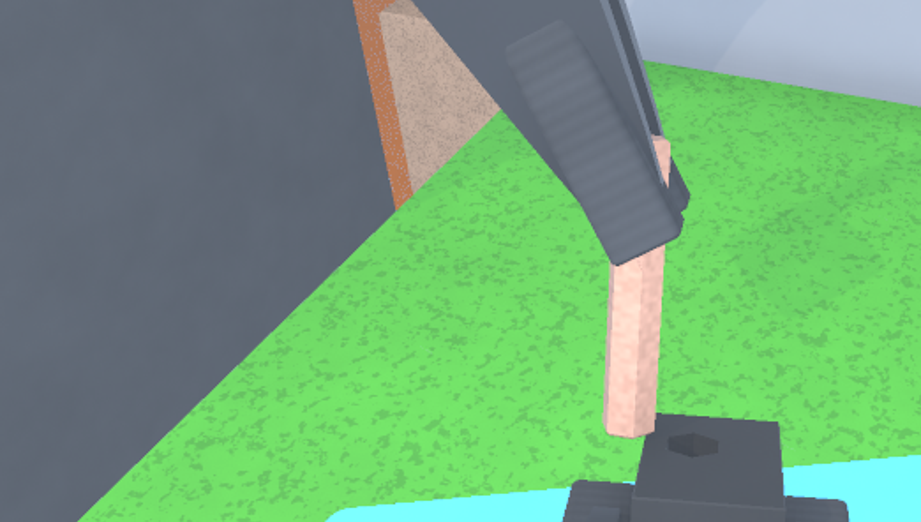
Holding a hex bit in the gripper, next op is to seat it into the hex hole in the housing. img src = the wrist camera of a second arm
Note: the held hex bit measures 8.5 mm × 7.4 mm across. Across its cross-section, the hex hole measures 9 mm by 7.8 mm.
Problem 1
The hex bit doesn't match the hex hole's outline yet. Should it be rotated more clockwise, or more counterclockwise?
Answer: It should be rotated more clockwise.
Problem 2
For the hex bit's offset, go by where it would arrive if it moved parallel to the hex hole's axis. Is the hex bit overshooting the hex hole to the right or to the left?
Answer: left
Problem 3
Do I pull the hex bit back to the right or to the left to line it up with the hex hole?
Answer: right
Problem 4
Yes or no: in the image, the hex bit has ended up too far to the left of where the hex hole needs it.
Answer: Yes
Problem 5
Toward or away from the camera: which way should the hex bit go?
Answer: Toward the camera
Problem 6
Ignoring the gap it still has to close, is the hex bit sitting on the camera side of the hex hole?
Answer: No
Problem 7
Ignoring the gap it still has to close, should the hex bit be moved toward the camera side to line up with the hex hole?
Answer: Yes
